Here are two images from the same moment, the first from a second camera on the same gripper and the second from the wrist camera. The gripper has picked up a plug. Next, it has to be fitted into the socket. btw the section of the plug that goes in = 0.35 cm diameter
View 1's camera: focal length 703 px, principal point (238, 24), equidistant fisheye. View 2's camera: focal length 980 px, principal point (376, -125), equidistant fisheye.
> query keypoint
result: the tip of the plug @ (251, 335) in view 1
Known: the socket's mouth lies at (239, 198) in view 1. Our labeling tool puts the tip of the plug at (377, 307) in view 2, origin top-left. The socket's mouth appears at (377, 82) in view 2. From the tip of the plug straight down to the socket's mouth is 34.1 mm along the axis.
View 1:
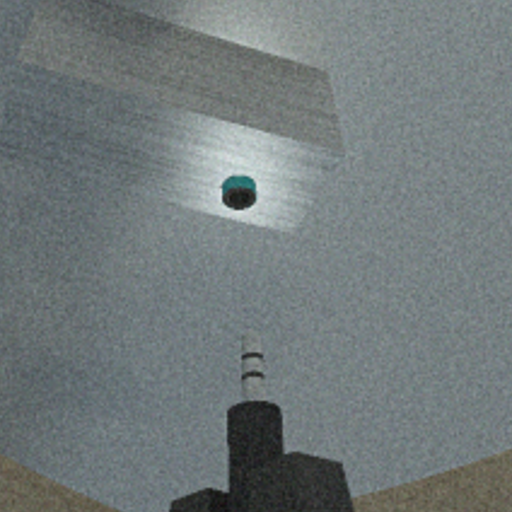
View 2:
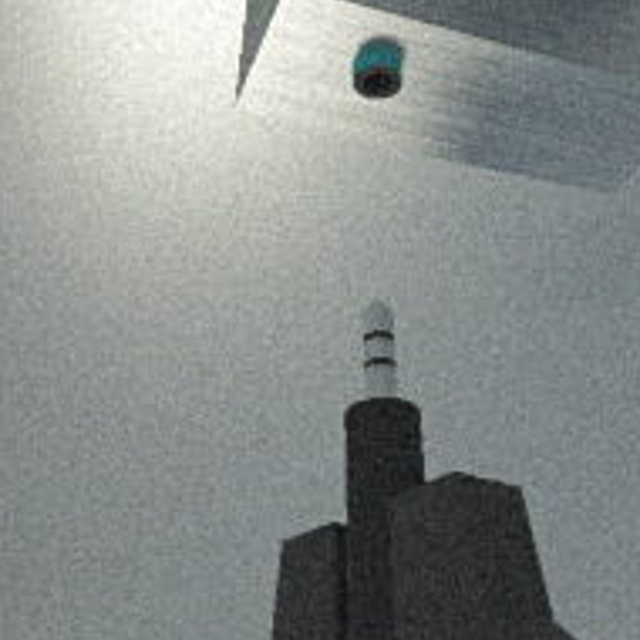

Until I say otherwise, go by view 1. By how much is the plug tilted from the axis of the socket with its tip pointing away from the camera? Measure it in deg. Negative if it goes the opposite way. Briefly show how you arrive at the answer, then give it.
If it were straight, the plug would be seen about 58° from end-on
It's seen about 59° from end-on
Its rear end leans 59 - 58 = 1° further from the camera, so its tip points nearer to the camera
=> -1

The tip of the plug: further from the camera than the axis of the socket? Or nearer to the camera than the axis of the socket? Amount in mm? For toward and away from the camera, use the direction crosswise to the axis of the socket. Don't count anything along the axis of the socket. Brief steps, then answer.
View 1: tip at (251, 335), socket at (239, 198)
View 2: tip at (377, 307), socket at (377, 82)
Let g be the gap along the axis, d the offset away from view 1's camera, and s the offset to the right in view 1
s ≈ 1.2 mm
In view 1 it looks 22.6 mm out along the axis: 0.73 g + 0.68 d = 22.6
In view 2 it looks 26.4 mm out along the axis: 0.71 g - 0.71 d = 26.4
Solving: g = 34.0 mm, d = -3.2 mm
=> nearer, 3.2 mm

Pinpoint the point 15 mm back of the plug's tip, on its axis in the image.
(254, 417)

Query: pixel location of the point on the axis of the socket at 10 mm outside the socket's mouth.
(240, 236)

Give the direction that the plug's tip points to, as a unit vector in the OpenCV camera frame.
[-0.02, -0.55, 0.84]

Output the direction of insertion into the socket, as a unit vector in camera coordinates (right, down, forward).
[-0.02, -0.54, 0.84]

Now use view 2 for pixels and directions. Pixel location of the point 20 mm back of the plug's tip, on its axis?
(384, 463)

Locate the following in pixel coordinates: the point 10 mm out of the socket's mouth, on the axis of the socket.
(380, 136)

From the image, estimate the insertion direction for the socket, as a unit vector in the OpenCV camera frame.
[-0.03, -0.54, 0.84]

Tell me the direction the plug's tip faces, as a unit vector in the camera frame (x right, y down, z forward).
[-0.04, -0.53, 0.84]

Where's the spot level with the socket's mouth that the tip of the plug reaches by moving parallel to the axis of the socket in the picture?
(369, 99)

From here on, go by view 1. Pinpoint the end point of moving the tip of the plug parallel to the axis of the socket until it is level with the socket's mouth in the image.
(245, 186)

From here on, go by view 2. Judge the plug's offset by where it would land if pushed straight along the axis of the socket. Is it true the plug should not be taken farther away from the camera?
Yes

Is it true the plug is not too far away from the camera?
No
